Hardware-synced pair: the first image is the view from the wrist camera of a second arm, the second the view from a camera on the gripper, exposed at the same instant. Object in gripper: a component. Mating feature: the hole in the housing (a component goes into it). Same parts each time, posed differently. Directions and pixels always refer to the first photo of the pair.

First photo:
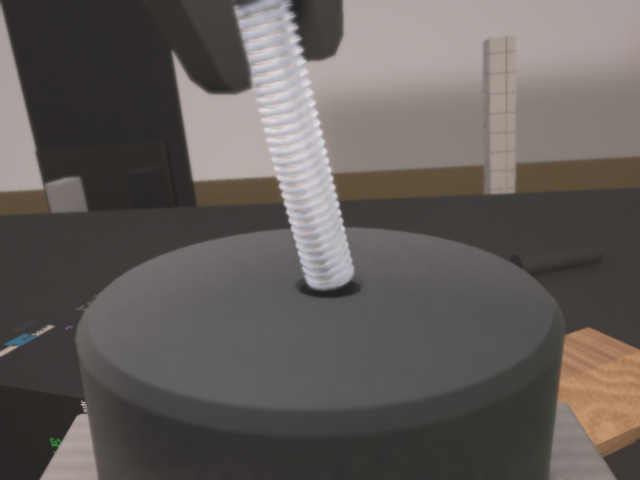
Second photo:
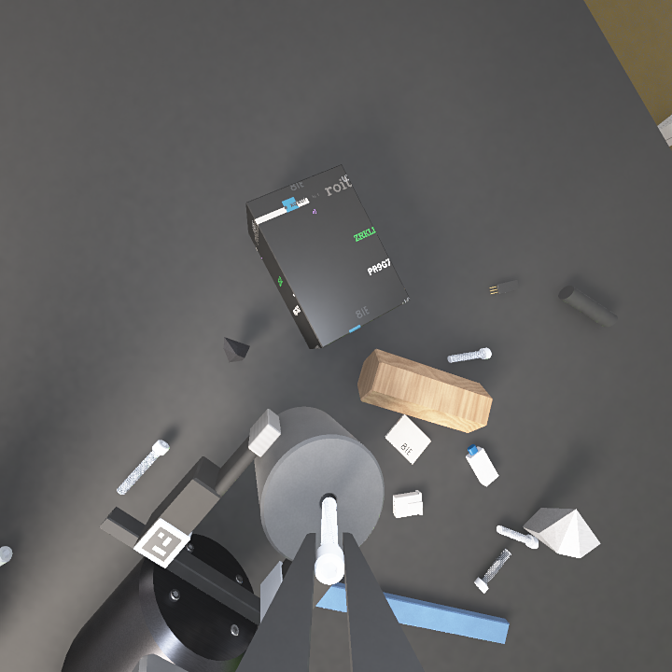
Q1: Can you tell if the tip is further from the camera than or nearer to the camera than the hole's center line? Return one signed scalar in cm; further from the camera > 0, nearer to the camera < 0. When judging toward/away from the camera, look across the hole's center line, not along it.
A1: 0.01
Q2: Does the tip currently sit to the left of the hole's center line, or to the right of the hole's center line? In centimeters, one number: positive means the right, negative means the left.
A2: 0.01
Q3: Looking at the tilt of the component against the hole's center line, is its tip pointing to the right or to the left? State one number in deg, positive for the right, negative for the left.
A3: 11
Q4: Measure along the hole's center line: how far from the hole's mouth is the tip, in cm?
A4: 0.09 cm

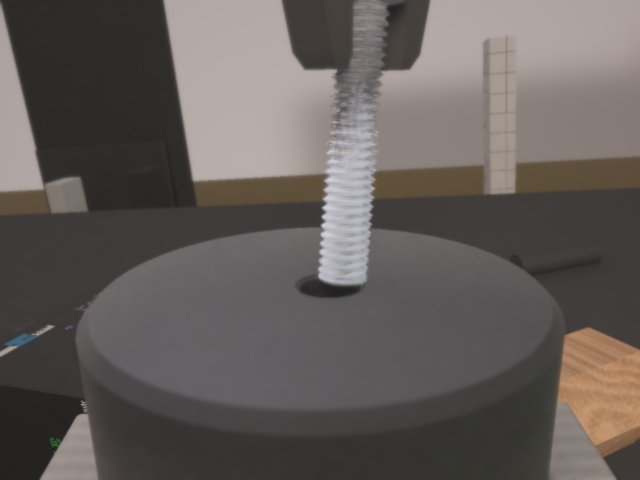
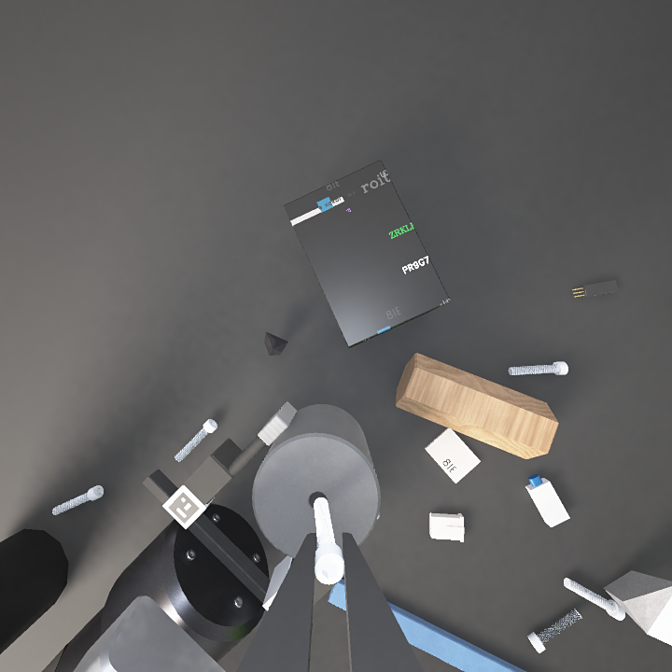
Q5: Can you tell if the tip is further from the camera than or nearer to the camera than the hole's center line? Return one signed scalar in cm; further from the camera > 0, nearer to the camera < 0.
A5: 0.04
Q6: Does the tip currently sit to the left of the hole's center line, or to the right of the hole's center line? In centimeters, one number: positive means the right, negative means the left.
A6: 0.15
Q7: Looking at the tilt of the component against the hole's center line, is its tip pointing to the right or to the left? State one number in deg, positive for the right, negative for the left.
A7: -5
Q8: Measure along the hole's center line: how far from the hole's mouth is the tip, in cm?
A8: 0.05 cm

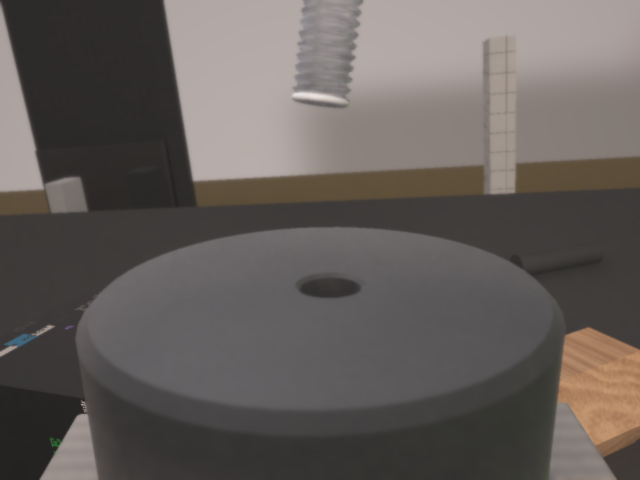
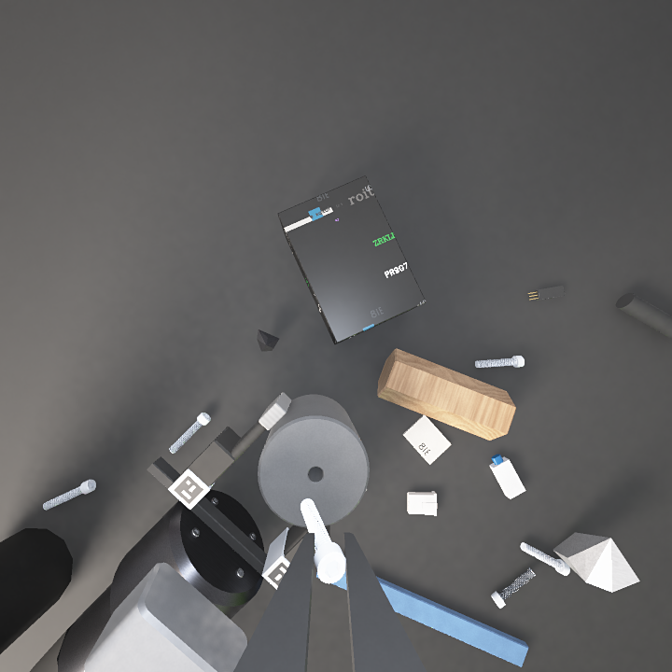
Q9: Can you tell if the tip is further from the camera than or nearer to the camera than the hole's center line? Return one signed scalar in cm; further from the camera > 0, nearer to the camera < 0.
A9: -0.51
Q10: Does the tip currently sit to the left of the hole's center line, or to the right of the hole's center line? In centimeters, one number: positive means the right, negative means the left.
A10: -0.07
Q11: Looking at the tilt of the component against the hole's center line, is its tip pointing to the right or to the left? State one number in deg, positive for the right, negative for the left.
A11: -8
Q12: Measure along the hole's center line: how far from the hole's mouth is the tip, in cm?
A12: 2.14 cm

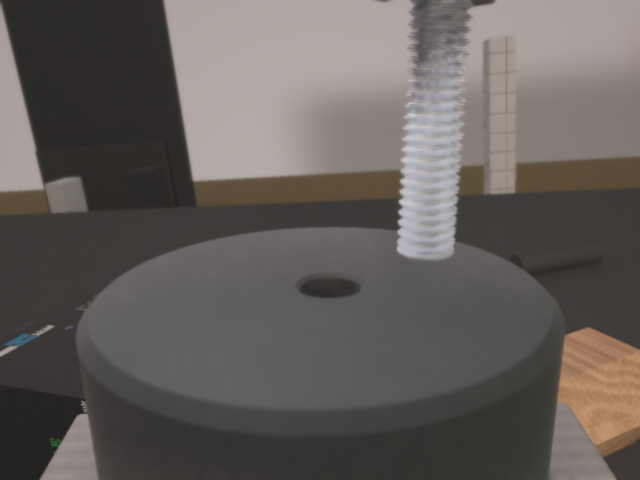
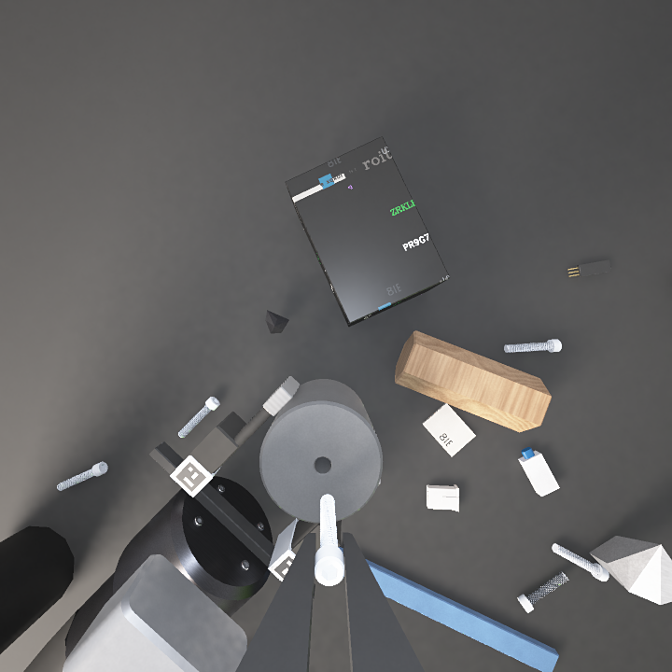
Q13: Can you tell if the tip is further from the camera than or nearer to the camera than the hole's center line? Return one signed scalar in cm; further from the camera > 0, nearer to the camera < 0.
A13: -0.61
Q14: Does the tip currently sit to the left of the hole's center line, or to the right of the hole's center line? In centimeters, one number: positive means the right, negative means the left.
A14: 1.05
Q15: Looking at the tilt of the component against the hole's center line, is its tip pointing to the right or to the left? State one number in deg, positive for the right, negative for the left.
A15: -2
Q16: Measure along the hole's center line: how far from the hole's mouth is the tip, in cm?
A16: 0.61 cm

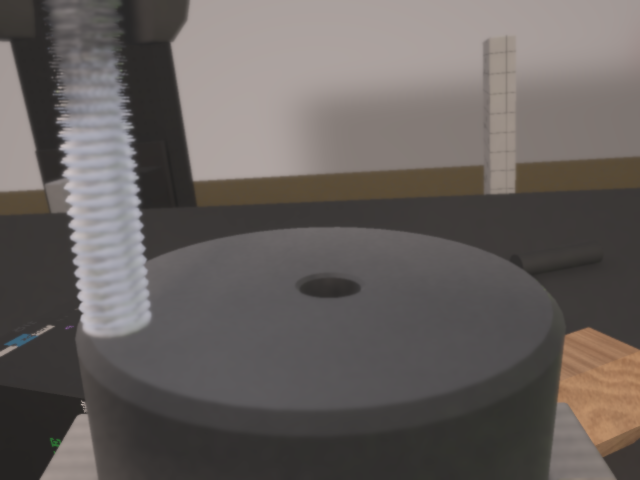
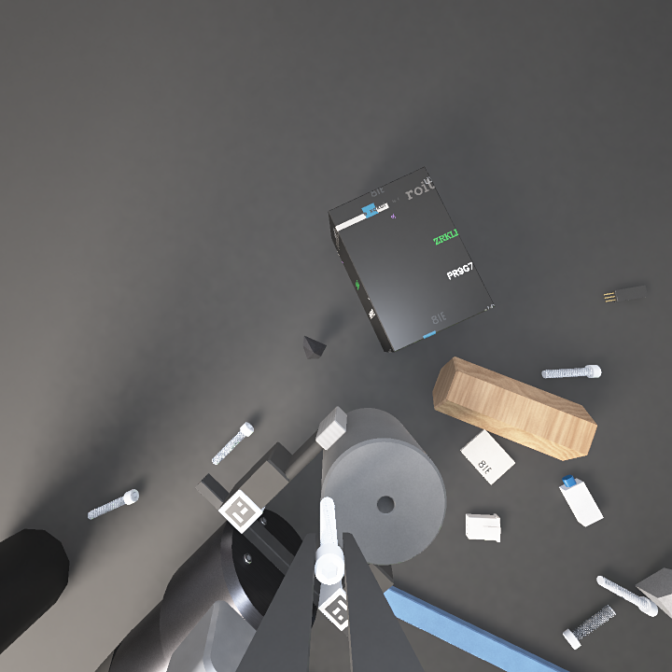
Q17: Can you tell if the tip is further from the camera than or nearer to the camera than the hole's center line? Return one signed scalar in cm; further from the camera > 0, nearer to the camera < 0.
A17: -1.26
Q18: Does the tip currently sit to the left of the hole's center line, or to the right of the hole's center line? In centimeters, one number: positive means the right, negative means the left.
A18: -2.20
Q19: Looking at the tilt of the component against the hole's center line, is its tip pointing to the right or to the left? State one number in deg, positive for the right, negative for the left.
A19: -1
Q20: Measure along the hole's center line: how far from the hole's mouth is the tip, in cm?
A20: 0.27 cm
